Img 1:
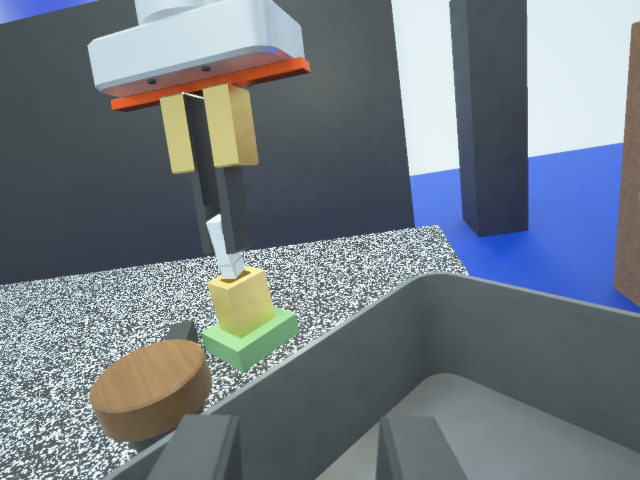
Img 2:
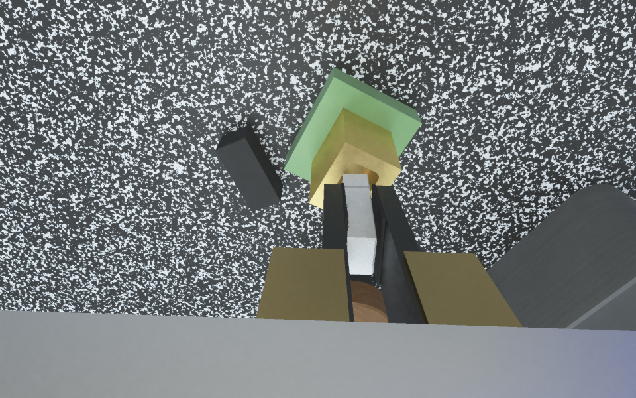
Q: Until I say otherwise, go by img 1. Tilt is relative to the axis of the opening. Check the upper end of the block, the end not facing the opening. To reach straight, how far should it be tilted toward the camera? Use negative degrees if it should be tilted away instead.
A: -1.5°
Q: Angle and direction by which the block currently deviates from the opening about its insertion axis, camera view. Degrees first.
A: 26.1° counterclockwise
